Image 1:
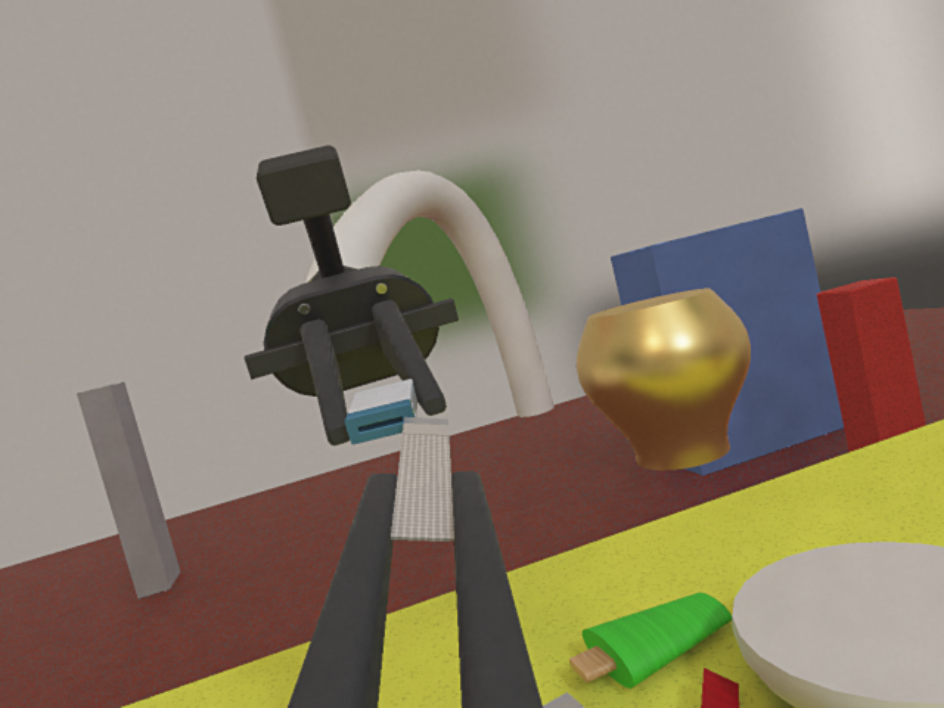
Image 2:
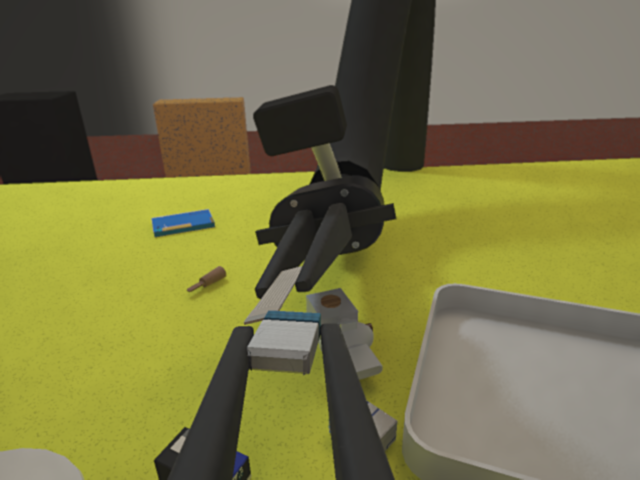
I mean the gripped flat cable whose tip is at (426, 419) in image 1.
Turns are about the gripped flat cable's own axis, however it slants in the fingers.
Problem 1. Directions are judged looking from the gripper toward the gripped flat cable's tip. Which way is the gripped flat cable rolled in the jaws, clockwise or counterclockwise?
Clockwise
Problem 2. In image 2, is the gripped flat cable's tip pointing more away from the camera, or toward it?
Toward
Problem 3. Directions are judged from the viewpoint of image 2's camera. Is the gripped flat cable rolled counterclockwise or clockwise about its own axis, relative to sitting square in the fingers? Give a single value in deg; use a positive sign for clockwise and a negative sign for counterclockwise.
-4
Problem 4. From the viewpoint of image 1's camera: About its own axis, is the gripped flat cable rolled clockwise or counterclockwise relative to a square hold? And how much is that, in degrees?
Clockwise, 4°
